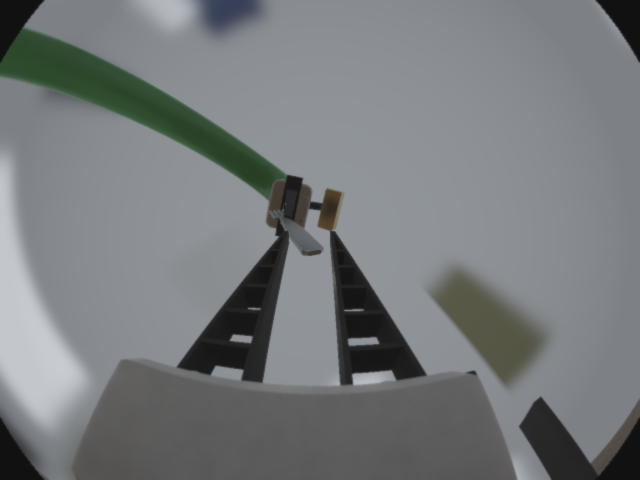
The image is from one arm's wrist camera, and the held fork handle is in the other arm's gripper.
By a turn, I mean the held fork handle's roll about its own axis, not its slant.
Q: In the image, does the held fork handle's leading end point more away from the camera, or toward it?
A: toward
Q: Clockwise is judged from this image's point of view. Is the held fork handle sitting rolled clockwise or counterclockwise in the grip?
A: counterclockwise
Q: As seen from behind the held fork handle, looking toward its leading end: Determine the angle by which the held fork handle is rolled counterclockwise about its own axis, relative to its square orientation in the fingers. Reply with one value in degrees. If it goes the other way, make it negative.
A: -16
